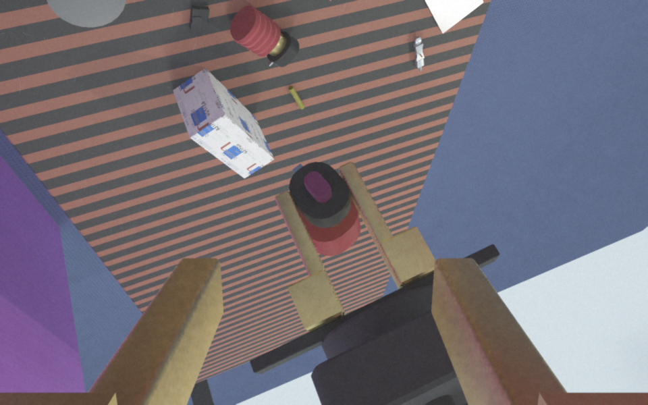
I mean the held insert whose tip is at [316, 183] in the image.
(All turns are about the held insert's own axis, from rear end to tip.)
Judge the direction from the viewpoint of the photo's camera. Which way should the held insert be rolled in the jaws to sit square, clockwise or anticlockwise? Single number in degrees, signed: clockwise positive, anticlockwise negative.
14
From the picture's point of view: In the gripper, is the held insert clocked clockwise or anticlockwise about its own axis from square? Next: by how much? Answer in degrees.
14° anticlockwise
